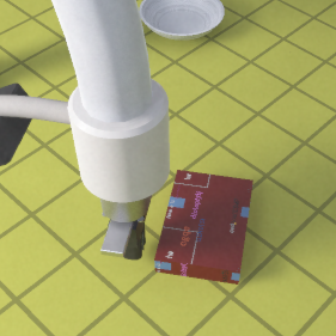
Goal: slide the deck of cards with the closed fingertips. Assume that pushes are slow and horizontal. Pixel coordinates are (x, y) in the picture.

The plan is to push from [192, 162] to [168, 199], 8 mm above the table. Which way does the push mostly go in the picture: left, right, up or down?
down

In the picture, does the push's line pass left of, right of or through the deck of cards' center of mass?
Left of it

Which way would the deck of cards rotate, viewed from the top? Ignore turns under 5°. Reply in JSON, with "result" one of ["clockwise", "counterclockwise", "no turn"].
{"result": "counterclockwise"}
